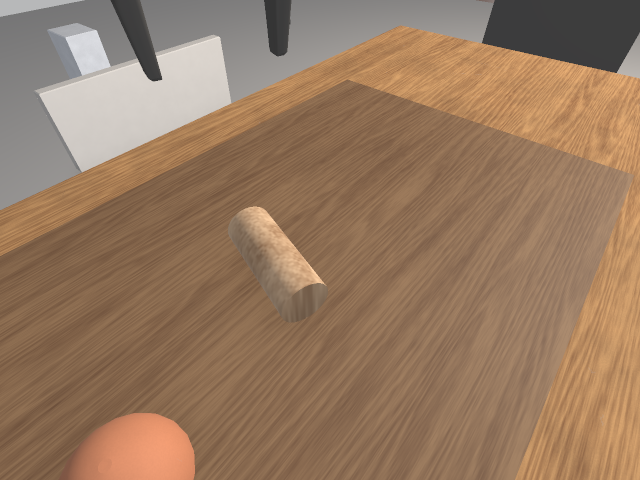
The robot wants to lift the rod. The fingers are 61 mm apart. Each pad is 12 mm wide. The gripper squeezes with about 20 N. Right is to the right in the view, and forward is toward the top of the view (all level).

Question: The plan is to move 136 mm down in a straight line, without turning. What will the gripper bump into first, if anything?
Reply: Nothing
